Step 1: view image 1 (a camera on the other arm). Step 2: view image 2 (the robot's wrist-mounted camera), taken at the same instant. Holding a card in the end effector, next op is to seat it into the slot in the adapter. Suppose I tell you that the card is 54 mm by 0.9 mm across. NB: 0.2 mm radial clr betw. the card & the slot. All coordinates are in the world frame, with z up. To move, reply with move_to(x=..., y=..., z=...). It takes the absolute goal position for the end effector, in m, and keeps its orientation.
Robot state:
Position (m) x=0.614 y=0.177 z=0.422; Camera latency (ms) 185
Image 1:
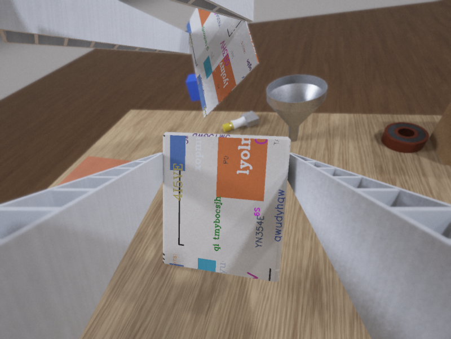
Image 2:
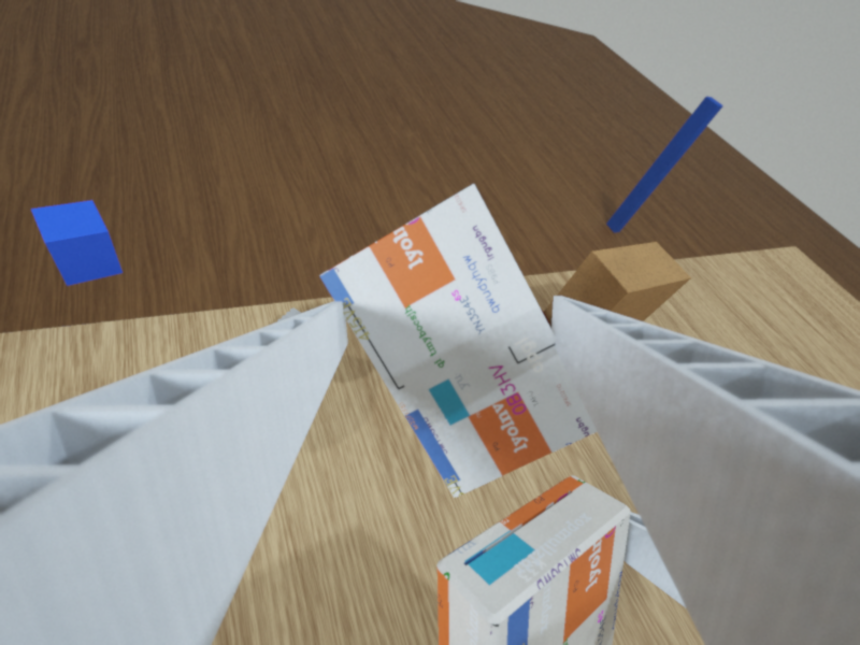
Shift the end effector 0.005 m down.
move_to(x=0.614, y=0.177, z=0.417)
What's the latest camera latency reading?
185 ms
